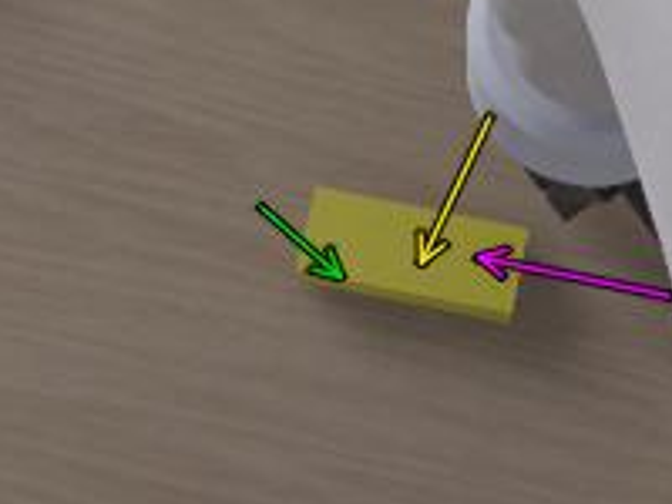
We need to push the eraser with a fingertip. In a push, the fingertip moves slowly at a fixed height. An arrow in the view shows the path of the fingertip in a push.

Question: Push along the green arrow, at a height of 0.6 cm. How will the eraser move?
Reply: It slides, and turns counterclockwise by about 20° (seen from above).
